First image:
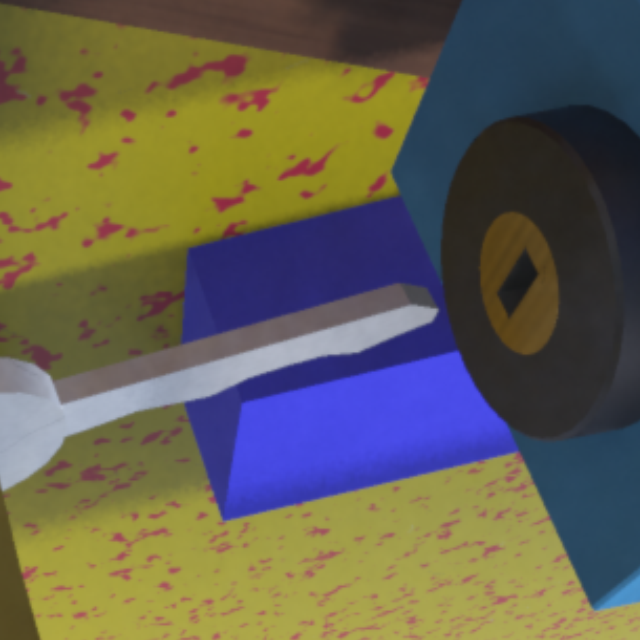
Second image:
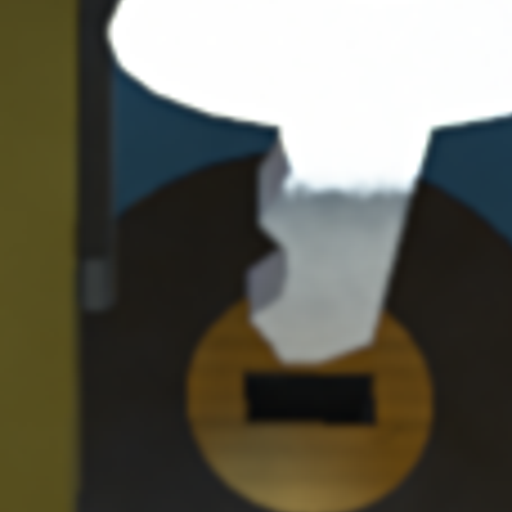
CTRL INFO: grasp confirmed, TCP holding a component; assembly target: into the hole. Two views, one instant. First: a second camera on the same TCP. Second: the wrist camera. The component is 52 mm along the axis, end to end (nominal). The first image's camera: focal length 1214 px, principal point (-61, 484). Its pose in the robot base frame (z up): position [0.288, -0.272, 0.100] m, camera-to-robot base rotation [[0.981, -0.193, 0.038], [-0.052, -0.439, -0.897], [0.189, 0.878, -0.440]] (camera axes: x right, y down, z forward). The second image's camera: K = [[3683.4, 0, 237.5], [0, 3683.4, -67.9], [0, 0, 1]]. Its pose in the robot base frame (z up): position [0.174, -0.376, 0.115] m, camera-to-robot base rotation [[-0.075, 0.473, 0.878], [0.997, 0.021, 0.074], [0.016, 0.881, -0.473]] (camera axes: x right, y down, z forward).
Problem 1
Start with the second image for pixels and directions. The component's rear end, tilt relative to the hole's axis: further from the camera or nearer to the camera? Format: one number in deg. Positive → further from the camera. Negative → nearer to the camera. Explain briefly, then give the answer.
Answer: If it were straight, the component would be seen about 23° from end-on
It's seen about 18° from end-on
Its rear end leans 23 - 18 = 5° nearer to the camera, so its tip points further from the camera
Answer: -5
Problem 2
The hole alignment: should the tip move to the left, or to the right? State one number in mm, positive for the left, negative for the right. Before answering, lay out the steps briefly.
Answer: Tip at (301, 337), hole at (309, 398)
Gap along the axis ≈ 7.2 mm
Pushed straight in, it lands at (288, 392)
Its miss has a component of 22.7 px to the left
Scale that way ≈ 20.42 px/mm
Offset = 22.7 / 20.42 = 1.1 mm
Answer: -1.1
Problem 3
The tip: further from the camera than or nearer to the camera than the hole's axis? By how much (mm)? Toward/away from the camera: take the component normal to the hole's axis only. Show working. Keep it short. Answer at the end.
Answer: The second image: tip at (301, 337), hole at (309, 398)
The first image: tip at (429, 304), hole at (517, 283)
Let g be the gap along the axis, d the offset away from the second image's camera, and s the offset to the right in the second image
s ≈ -1.1 mm
In the second image it looks 2.7 mm out along the axis: 0.37 g + 0.93 d + 0.01 s = 2.7
In the first image it looks 6.9 mm out along the axis: 0.88 g + 0.13 d - 0.46 s = 6.9
Solving: g = 7.3 mm, d = 0.0 mm
Answer: 0.0 mm
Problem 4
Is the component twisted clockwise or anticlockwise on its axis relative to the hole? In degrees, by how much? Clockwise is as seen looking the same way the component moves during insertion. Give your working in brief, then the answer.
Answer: Across its tip, its midline runs from (282, 337) to (320, 337)
Matched to the hole, that would run from (282, 337) to (320, 337)
So it's rolled about 0°
Answer: 0 degrees
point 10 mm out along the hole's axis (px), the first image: (402, 306)
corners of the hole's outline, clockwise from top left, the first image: (525, 246), (539, 274), (509, 319), (497, 292)
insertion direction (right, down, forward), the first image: [0.98, -0.19, 0.04]
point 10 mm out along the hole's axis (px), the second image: (329, 321)
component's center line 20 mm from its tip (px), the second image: (330, 195)
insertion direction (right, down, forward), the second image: [-0.08, 0.47, 0.88]
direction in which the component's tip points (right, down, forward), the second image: [-0.05, 0.40, 0.91]
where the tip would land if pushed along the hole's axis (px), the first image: (511, 288)
